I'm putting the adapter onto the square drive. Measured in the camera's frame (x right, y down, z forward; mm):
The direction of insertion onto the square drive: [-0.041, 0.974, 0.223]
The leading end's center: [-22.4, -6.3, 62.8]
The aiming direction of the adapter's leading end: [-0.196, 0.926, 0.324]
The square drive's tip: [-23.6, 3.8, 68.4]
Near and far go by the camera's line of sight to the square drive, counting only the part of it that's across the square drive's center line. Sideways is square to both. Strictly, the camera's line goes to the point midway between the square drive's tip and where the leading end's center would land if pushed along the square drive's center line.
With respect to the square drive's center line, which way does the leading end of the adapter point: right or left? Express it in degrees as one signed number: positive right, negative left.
-6

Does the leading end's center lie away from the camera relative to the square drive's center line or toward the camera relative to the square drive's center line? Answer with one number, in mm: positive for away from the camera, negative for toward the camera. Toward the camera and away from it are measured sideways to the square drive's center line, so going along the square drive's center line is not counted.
-3

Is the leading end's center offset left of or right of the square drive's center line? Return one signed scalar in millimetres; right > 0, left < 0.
0

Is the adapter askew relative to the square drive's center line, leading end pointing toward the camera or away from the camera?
Away
